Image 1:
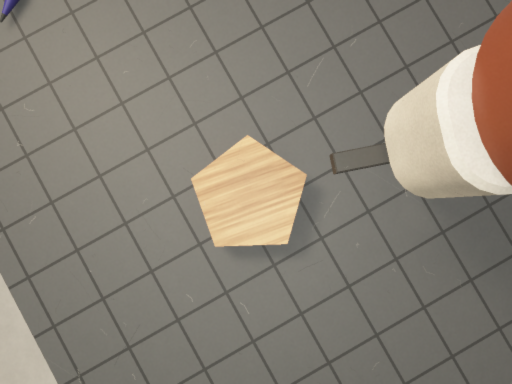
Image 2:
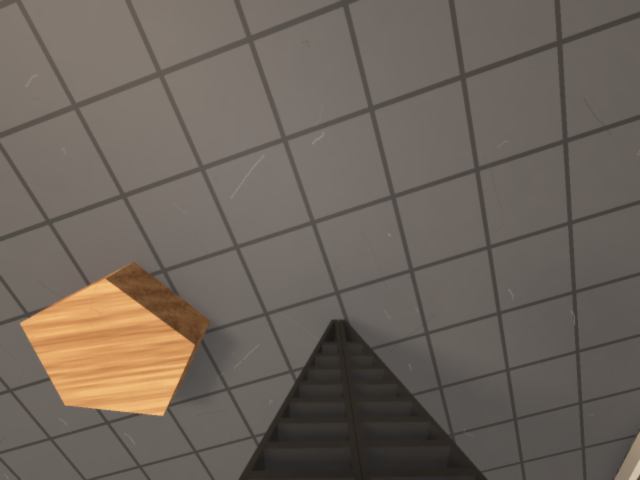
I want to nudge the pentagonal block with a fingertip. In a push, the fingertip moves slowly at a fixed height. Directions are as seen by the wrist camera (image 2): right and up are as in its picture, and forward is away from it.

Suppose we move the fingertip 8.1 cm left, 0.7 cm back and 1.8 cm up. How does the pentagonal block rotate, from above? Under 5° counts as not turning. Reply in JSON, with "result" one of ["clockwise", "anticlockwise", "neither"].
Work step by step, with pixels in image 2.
The push goes from [338, 329] to [153, 294].
In image 2, it goes mostly left.
The center of mass is at [124, 343]. Projected to the push's height, it's at [130, 337].
The push's line passes above the center of mass.
Pushing left, above the center of mass, turns it counterclockwise.
Answer: {"result": "anticlockwise"}

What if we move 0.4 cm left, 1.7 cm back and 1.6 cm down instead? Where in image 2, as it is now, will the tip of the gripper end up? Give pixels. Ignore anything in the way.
[331, 385]

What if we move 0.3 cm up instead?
[338, 323]
